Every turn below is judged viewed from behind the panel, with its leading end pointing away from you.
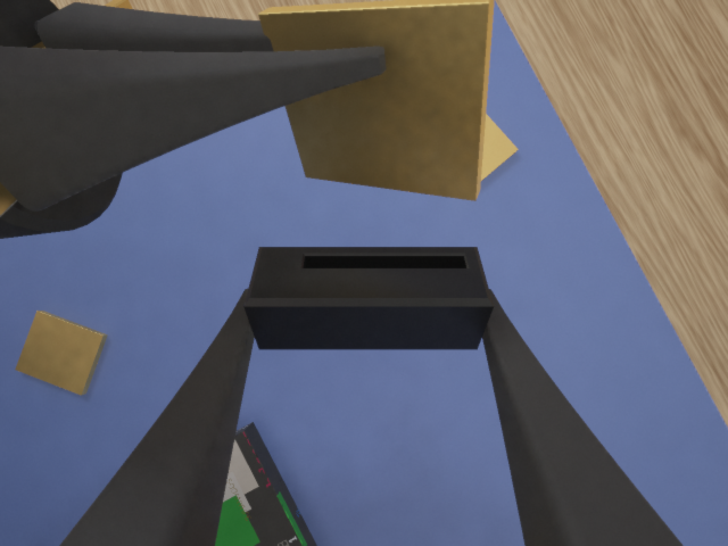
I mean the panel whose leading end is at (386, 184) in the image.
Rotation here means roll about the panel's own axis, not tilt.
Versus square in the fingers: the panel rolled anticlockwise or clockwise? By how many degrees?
clockwise, 24°

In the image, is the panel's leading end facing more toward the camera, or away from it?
away
